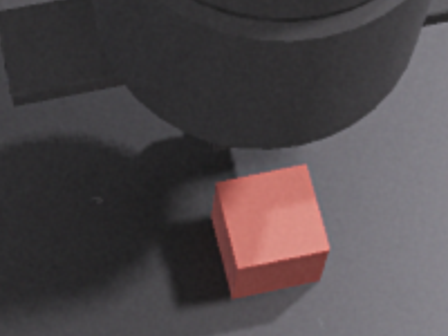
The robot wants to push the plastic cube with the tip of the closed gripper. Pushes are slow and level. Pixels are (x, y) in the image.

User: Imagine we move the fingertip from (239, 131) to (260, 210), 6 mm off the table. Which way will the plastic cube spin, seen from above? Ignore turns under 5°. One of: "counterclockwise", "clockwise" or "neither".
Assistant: neither
